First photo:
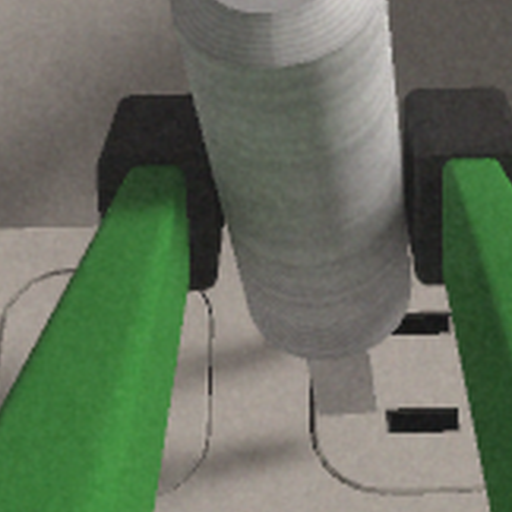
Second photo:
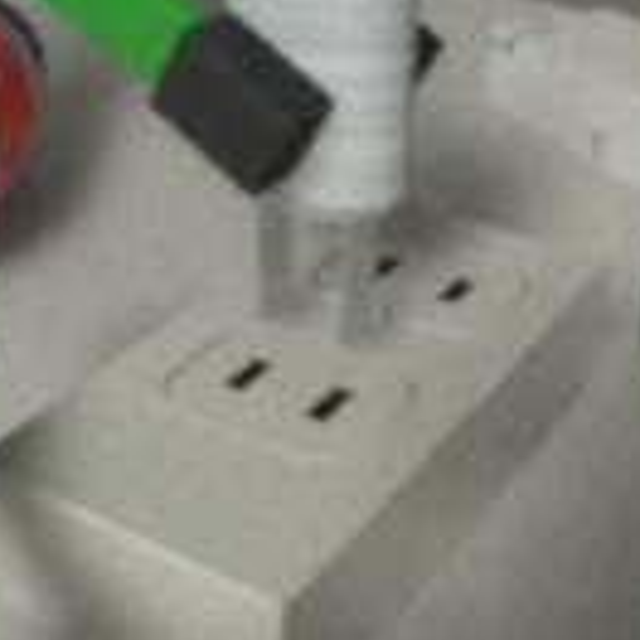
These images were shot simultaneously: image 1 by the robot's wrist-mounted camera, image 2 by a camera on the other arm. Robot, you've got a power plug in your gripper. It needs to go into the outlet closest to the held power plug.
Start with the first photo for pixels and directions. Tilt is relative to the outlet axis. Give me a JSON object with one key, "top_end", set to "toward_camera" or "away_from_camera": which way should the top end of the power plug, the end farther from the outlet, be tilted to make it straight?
{"top_end": "away_from_camera"}
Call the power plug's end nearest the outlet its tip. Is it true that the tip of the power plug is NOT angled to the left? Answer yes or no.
yes
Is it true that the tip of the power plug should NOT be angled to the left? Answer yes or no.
no
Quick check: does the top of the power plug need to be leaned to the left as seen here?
No.
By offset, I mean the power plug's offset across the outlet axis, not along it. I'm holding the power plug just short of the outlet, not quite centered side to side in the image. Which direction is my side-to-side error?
Leftward.
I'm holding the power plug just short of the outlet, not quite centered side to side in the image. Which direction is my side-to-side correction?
Rightward.
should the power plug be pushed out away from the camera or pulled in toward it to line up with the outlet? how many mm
pushed out away from the camera, 1.9 mm
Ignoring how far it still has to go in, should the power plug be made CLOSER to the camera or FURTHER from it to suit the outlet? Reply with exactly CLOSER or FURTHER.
FURTHER
